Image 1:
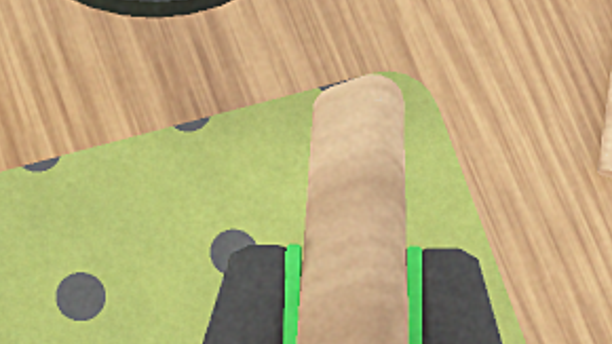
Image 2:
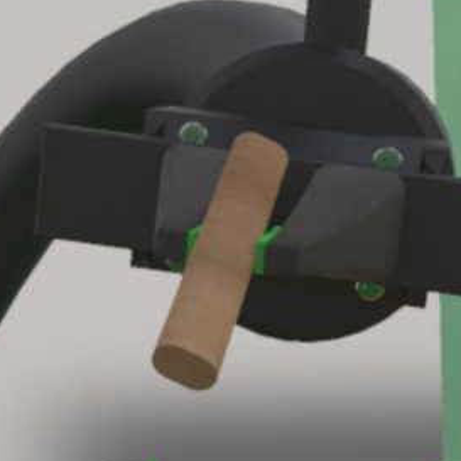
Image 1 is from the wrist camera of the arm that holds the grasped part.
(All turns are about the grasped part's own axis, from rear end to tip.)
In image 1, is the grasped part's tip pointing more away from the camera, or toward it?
Away

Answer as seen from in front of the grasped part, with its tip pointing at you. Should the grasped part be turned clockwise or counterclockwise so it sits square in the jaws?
Counterclockwise

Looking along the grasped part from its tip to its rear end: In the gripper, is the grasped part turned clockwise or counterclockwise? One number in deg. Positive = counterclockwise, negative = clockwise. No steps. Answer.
-22.8

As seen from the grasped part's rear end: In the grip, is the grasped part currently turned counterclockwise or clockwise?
Counterclockwise

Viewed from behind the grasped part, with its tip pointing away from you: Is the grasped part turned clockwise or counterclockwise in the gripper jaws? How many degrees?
Counterclockwise, 22.8°
